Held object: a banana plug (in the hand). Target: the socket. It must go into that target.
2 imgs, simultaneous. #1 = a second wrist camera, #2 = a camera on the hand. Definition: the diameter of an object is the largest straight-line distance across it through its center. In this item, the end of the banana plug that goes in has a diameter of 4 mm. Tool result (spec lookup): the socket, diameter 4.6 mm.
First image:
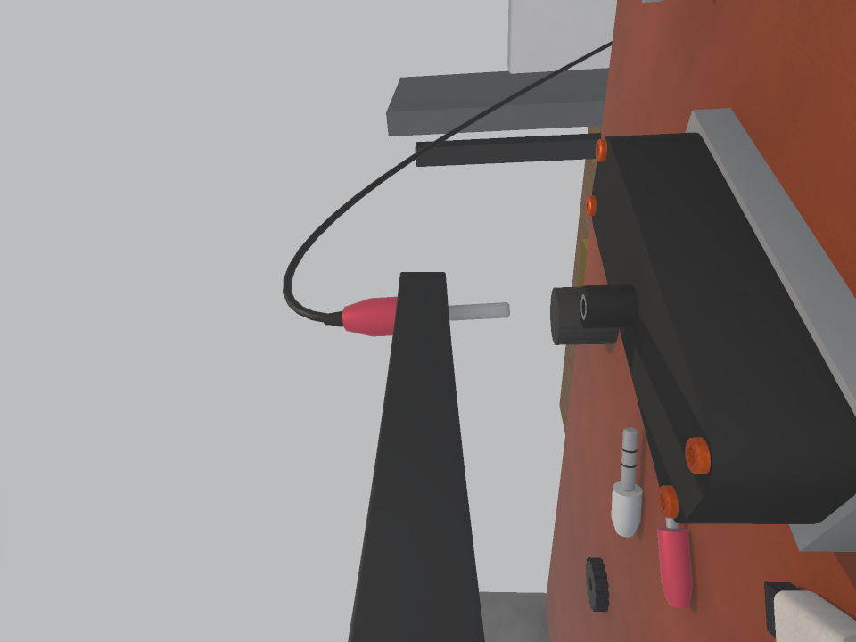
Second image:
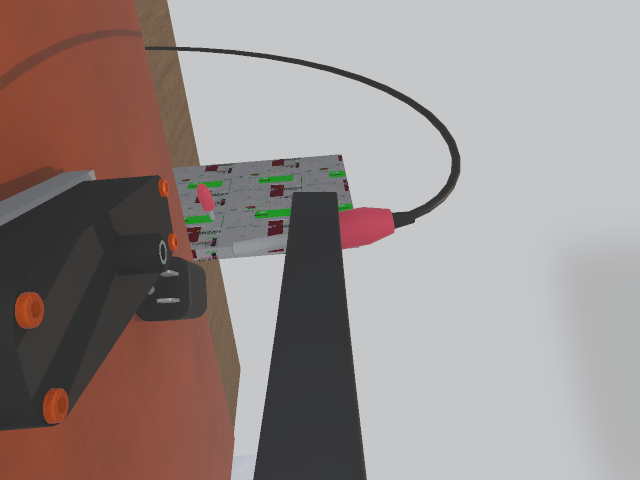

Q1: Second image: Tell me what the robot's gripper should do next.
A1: Swing the banana plug's tail end 5.8° toward the bottom of the picture, pivoting on its tip. Move the banana plug 1.0 mm toward the top of the picture and 0.7 mm further from the camera. Then guide it straight in.
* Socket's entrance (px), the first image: (583, 307)
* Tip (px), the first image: (509, 309)
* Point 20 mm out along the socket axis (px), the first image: (505, 309)
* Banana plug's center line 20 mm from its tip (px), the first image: (433, 313)
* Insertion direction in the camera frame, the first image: [1.00, -0.02, -0.08]
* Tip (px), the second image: (232, 250)
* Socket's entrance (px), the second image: (163, 252)
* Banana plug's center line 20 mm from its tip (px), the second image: (305, 236)
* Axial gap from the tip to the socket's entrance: 18.9 mm
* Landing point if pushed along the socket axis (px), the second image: (162, 256)
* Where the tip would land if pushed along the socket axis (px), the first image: (584, 308)

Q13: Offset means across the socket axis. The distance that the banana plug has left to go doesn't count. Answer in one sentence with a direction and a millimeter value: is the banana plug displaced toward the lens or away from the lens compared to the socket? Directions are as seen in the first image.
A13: It is displaced 1.2 mm toward the lens.

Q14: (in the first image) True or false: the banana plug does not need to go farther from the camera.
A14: False
